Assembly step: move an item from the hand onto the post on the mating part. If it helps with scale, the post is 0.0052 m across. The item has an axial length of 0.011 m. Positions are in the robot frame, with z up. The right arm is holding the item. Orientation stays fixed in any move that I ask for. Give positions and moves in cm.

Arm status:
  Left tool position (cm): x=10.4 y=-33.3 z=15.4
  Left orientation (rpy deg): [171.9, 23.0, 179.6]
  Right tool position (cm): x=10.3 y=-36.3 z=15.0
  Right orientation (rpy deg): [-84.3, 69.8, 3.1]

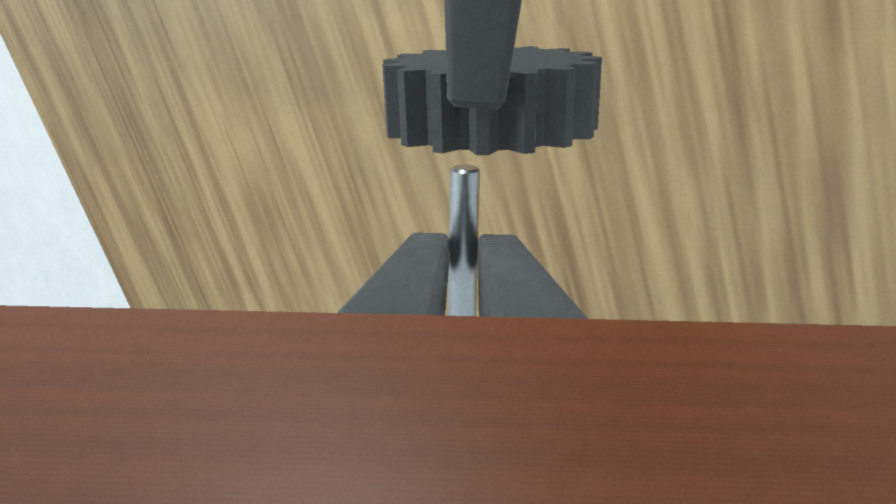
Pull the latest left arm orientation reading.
[171.9, 23.0, 179.6]
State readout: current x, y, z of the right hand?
x=10.3 y=-36.3 z=15.0
